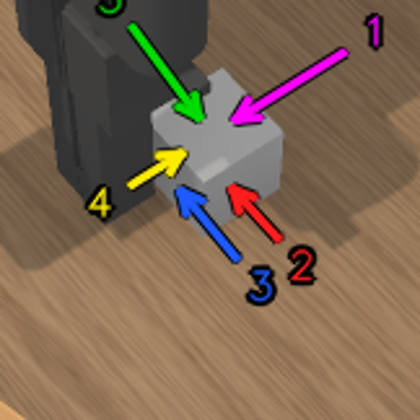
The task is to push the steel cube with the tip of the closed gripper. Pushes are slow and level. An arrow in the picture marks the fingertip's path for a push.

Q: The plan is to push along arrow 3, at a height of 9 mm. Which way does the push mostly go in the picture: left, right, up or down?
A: up

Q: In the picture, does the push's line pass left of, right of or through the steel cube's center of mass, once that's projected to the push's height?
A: Left of it

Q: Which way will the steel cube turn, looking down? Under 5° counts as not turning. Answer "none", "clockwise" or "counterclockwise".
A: clockwise
